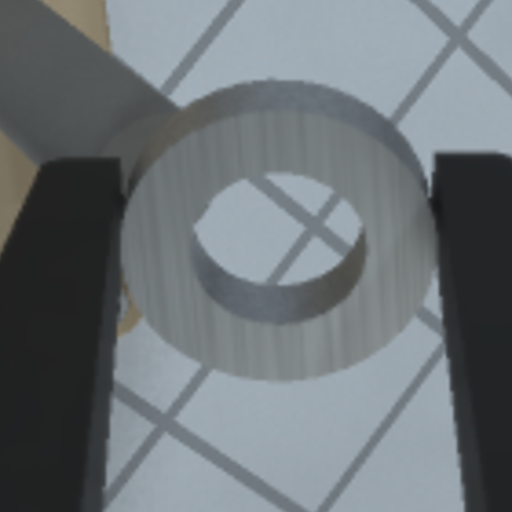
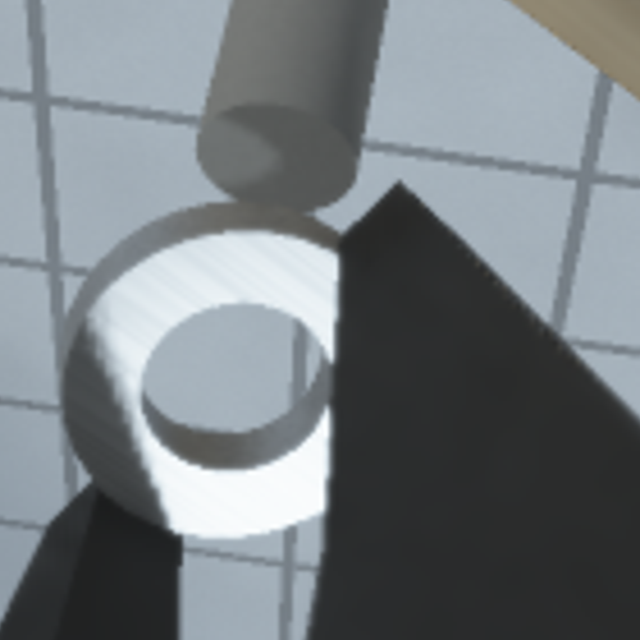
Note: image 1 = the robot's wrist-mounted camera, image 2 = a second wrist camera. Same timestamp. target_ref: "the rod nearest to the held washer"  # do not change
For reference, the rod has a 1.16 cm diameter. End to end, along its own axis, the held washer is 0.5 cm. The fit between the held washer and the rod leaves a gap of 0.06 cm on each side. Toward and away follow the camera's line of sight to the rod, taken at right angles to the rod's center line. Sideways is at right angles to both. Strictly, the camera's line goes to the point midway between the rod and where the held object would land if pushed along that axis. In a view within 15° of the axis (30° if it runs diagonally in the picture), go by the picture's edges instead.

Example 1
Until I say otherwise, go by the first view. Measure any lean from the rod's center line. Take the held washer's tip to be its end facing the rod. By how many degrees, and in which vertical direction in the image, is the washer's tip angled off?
25° up

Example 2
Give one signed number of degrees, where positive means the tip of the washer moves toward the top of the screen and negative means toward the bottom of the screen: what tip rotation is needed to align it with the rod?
-25

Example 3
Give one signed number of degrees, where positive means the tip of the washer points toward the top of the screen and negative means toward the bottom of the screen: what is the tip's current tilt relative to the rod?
25

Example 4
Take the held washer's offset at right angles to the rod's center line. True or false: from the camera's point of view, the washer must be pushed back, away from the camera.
False

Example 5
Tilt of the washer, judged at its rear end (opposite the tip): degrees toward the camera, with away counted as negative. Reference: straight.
16°

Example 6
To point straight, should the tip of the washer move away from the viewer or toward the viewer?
toward

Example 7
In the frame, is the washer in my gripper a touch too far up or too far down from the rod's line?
up

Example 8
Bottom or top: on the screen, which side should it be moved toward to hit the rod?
bottom

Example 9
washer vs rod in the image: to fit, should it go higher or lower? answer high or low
low
